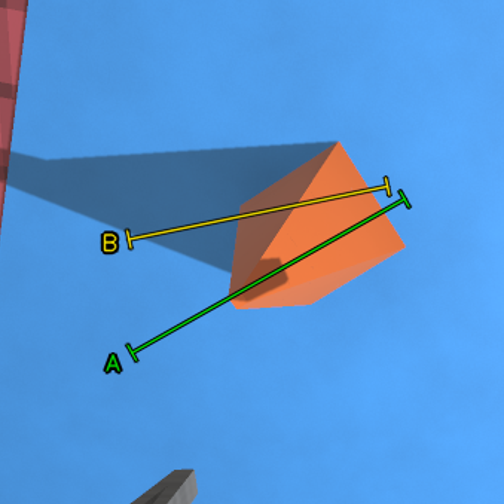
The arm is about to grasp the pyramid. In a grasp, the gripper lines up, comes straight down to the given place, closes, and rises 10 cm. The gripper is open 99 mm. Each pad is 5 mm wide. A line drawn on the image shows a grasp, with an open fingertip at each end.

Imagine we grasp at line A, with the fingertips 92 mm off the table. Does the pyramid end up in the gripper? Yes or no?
Yes
